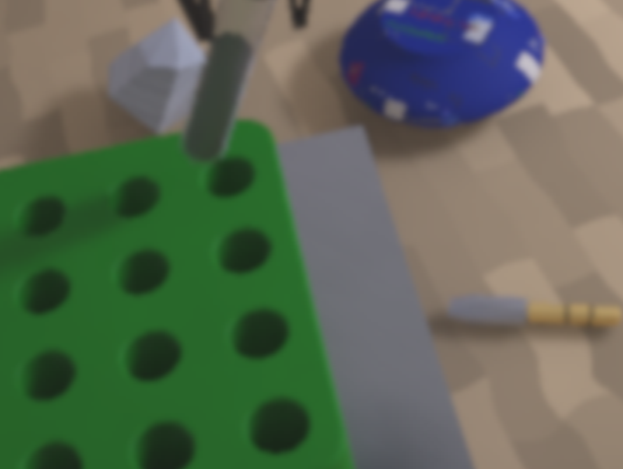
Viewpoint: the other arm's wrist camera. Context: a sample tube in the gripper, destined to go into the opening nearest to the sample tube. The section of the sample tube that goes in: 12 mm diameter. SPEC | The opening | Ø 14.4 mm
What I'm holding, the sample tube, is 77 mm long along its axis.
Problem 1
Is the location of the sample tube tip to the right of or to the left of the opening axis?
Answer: left
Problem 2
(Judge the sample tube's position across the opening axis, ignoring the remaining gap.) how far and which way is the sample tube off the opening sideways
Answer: 4.8 mm left
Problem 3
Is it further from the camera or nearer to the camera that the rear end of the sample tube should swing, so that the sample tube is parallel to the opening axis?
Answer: further
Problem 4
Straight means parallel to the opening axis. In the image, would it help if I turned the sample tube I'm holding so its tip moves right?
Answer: Yes
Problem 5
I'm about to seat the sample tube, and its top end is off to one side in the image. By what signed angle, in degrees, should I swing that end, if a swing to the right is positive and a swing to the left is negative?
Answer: -18°
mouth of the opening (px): (227, 176)
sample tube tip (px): (201, 148)
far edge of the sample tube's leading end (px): (198, 131)
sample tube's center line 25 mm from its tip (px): (218, 92)
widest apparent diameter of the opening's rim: 53 px
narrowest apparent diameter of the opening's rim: 38 px
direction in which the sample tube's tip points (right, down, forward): [-0.27, 0.65, 0.71]
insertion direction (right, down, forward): [0.09, 0.77, 0.63]
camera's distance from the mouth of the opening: 30.4 cm
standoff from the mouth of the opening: 1.37 cm
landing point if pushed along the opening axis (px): (211, 182)
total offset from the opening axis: 0.49 cm
